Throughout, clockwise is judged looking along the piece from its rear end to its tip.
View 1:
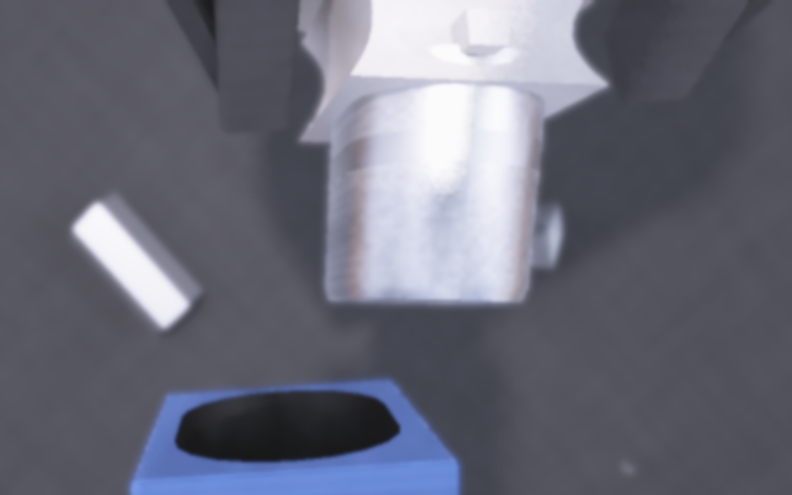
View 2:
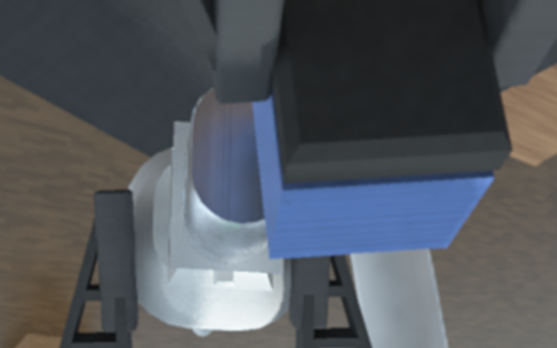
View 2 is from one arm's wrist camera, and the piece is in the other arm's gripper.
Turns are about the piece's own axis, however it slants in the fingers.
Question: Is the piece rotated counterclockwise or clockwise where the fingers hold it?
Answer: Counterclockwise
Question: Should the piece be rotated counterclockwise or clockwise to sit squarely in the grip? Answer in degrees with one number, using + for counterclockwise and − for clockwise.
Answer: -3
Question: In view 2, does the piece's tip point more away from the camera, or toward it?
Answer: Toward
